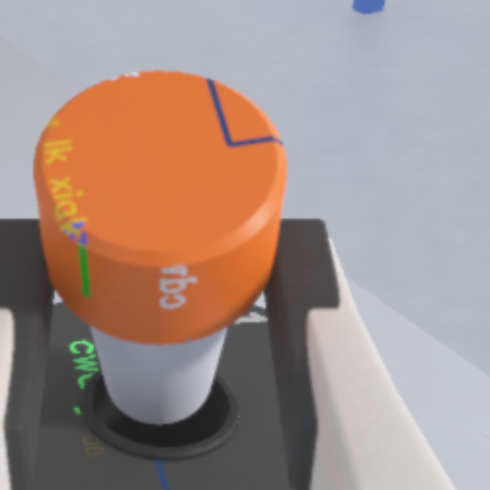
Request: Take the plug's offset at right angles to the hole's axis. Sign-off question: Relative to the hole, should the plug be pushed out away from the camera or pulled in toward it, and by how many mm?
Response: In toward the camera, 1 mm
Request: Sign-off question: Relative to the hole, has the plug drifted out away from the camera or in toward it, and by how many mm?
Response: Out away from the camera, 1 mm
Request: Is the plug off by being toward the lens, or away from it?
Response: Away from the lens, 1 mm.
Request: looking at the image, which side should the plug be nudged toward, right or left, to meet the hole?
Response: right
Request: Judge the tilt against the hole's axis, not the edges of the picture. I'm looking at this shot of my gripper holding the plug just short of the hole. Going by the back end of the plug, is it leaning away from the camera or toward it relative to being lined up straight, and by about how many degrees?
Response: Toward the camera, 24°
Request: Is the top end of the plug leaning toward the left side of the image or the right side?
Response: Left side
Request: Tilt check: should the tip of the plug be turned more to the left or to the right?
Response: left
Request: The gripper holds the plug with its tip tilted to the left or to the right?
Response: The tip is tilted to the right.
